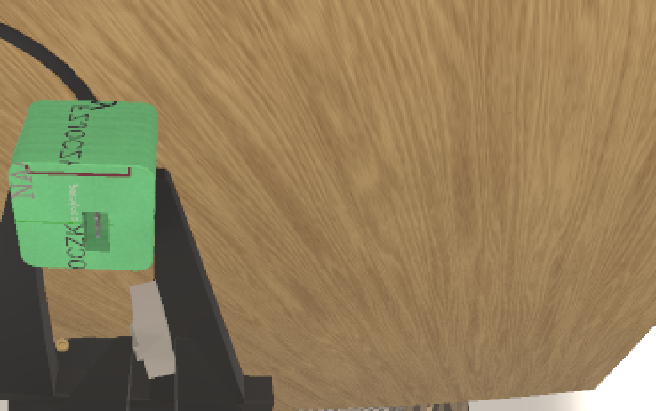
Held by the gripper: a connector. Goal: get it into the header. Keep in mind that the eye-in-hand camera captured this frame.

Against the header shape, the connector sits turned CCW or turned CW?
CCW
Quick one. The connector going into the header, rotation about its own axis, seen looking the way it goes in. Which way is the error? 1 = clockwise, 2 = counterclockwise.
2
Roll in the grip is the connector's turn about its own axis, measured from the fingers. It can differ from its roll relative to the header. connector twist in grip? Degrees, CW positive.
-13.7°
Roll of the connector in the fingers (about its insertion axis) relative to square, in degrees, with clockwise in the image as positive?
-13.7°
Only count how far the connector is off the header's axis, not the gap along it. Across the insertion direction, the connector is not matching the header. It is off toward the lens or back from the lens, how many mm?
Toward the lens, 2.0 mm.
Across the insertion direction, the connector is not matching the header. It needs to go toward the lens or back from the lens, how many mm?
Back from the lens, 2.0 mm.
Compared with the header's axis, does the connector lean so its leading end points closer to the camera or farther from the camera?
farther
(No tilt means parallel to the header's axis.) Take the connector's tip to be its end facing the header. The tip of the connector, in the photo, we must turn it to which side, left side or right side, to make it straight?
right
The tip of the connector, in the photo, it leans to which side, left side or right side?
left
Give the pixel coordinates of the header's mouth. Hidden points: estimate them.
x=96, y=232
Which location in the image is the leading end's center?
x=149, y=305
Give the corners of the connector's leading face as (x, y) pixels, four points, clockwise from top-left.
x=129, y=285, x=155, y=279, x=167, y=324, x=142, y=330
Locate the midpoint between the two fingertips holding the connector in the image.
x=153, y=345
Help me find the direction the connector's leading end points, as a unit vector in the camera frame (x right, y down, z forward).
[-0.13, -0.50, 0.85]
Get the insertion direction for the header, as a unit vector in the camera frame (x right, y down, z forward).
[0.02, -0.69, 0.72]
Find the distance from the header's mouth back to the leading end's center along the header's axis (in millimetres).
22.3 mm
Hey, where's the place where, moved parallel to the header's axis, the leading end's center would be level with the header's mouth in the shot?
x=152, y=231
